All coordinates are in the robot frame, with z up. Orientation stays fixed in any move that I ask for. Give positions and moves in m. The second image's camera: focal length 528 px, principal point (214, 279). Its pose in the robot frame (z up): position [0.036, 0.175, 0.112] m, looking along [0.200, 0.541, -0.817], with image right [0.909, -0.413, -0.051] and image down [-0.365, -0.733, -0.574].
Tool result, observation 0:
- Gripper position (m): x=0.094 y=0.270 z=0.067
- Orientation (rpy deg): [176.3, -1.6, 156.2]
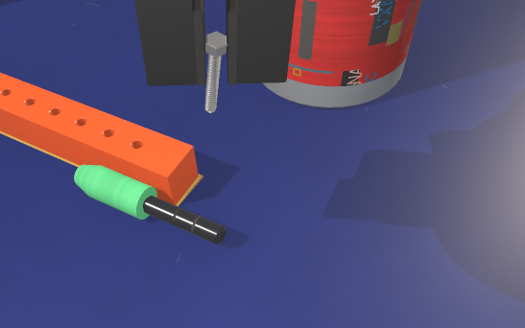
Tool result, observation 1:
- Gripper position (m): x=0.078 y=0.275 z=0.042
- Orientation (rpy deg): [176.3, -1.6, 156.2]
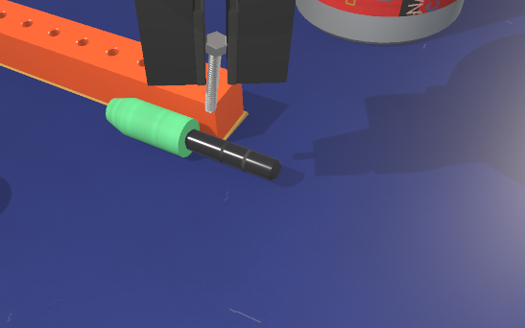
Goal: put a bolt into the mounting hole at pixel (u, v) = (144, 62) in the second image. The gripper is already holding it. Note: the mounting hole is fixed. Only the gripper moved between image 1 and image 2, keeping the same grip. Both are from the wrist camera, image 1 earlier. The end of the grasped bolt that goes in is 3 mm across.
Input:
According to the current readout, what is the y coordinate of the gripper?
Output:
0.275
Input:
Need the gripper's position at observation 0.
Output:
x=0.094 y=0.270 z=0.067
